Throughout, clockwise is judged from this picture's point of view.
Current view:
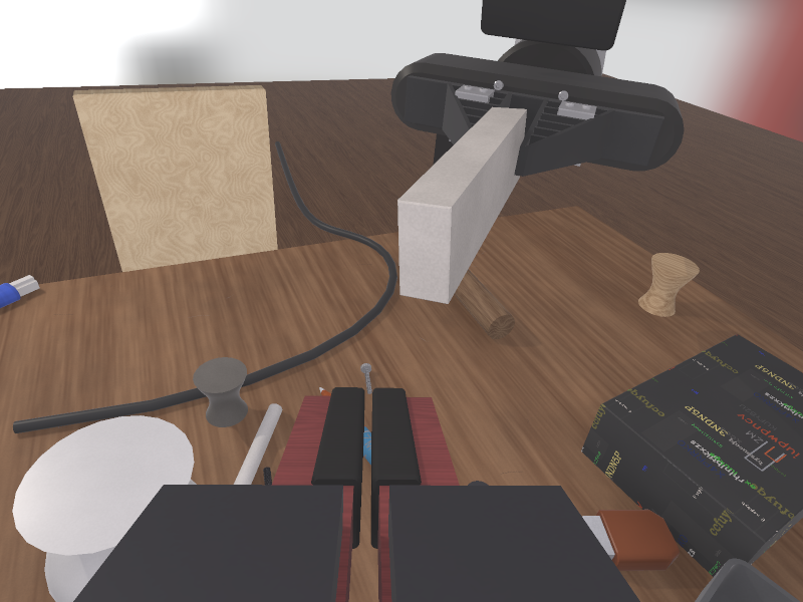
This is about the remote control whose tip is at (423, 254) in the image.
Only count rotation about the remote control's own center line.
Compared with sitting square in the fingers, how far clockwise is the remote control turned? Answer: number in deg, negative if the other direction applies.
-6

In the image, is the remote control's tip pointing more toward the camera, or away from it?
toward

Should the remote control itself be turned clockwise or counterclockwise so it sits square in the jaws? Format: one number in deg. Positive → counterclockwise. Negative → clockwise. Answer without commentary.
-6
